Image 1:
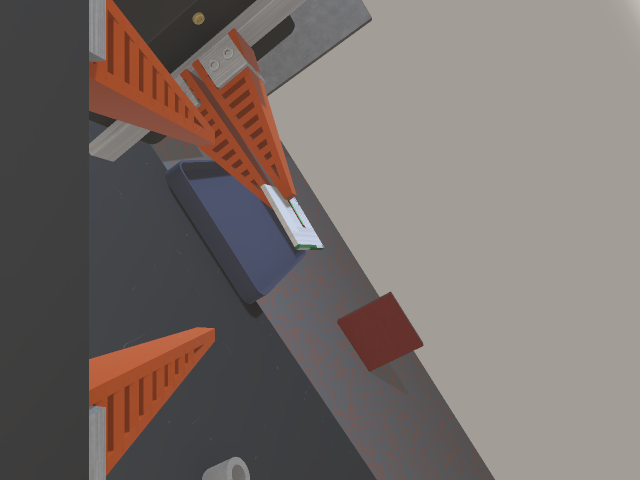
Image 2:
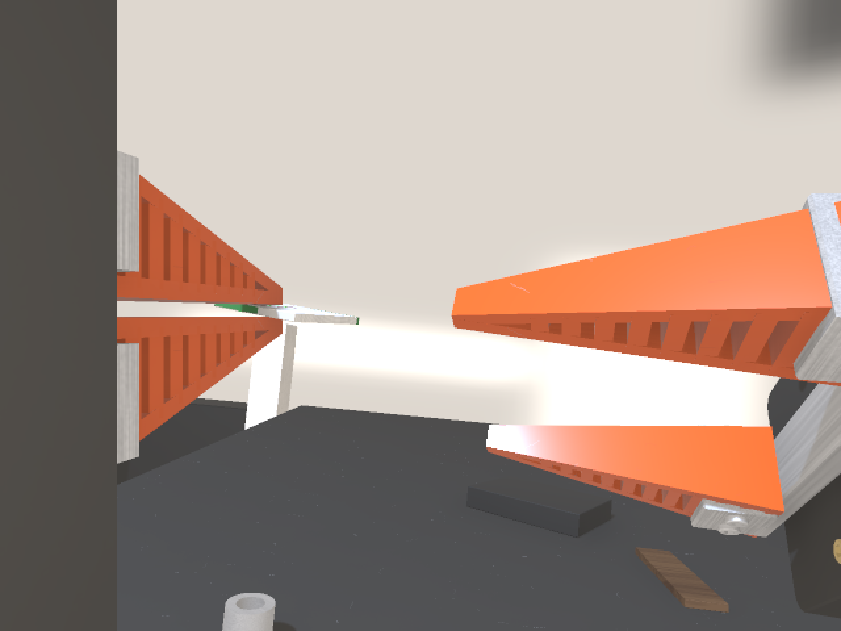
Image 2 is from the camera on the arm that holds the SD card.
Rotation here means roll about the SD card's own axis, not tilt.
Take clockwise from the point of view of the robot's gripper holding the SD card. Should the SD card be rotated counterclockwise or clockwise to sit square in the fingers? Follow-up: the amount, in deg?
counterclockwise, 9°

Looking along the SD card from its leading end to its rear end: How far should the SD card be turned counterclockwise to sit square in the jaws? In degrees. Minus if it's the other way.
-9

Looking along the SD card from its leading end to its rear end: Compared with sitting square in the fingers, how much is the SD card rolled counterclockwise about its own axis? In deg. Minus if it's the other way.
9

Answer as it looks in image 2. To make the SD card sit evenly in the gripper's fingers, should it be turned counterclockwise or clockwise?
counterclockwise
